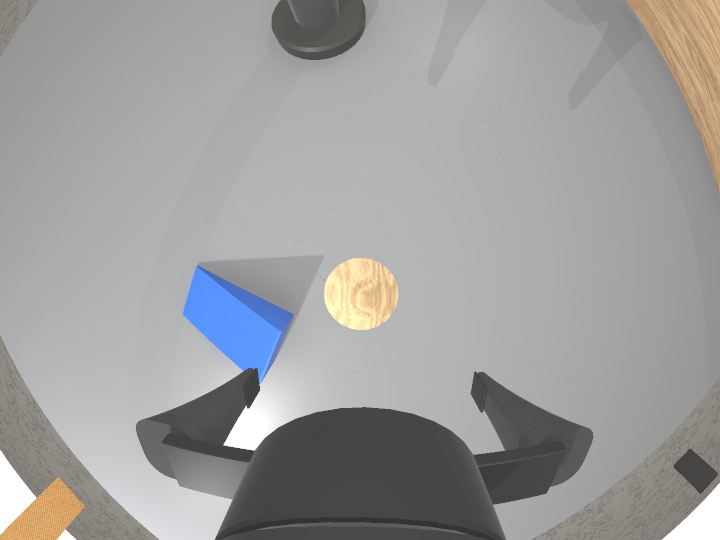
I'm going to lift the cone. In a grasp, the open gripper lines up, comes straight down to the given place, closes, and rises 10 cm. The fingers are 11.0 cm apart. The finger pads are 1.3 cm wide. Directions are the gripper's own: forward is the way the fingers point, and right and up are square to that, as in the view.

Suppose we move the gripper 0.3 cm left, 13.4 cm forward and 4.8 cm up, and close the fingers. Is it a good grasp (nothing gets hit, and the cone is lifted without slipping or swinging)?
No

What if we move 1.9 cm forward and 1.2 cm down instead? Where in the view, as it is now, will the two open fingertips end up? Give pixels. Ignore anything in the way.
[271, 380] and [460, 384]

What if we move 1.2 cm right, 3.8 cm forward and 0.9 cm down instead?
[297, 363] and [471, 364]

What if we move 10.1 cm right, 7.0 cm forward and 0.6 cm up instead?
[431, 326] and [562, 322]

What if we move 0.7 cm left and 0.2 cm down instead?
[246, 381] and [458, 387]

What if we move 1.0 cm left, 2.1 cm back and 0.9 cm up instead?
[223, 380] and [468, 388]

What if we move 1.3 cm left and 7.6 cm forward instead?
[274, 328] and [424, 331]

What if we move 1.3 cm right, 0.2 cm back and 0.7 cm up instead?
[280, 371] and [497, 371]

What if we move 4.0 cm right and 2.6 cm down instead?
[336, 425] and [528, 415]
